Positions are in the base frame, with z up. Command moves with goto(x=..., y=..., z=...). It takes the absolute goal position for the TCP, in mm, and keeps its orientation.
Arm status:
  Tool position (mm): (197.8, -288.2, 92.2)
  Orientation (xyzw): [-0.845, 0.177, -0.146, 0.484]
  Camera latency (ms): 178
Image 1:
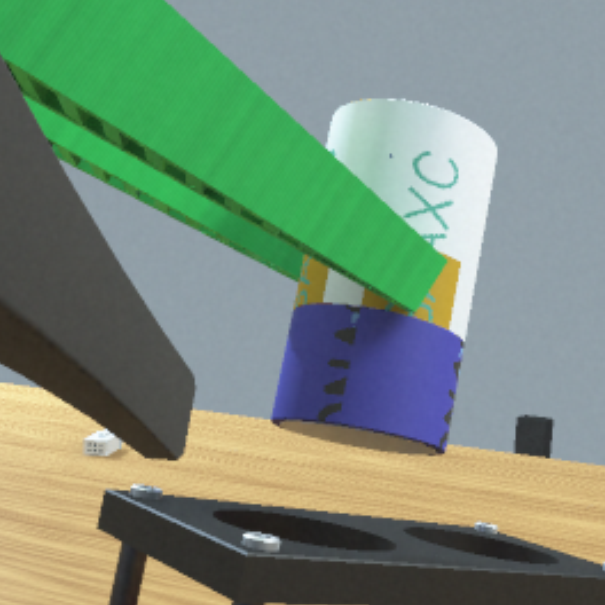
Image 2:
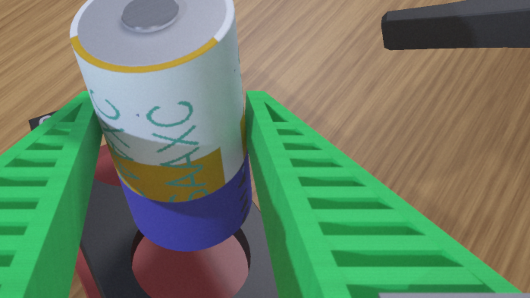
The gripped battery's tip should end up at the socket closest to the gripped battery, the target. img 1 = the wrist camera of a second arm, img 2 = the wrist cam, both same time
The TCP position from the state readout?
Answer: (197.8, -288.2, 92.2)
